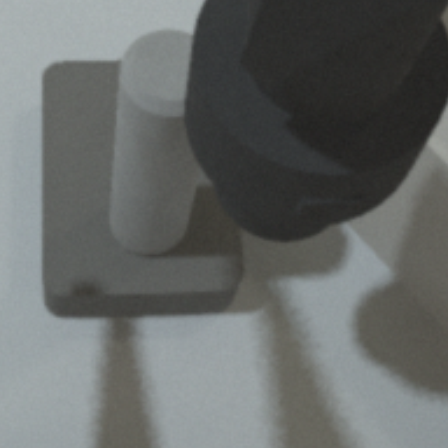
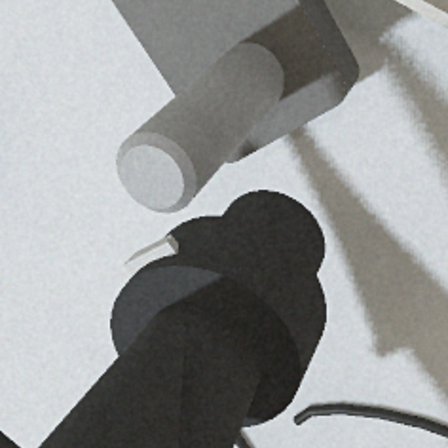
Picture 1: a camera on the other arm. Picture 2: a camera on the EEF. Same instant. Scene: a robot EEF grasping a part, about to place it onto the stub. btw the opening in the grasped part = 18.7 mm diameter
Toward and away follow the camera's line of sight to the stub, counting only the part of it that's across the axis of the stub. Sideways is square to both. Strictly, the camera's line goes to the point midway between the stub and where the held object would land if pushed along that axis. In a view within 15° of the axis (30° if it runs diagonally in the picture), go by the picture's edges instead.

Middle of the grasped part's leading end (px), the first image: (282, 177)
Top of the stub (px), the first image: (171, 65)
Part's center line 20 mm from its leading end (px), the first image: (302, 121)
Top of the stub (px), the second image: (152, 177)
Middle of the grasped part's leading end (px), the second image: (273, 239)
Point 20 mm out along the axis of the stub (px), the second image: (108, 221)
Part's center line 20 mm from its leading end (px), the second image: (241, 291)
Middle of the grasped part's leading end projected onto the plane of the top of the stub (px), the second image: (275, 237)
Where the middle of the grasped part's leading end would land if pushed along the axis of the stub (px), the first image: (281, 180)
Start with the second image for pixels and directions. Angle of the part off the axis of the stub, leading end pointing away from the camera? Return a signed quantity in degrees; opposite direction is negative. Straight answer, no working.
-2
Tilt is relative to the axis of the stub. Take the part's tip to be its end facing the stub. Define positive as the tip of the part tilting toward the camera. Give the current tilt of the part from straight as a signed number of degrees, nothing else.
2
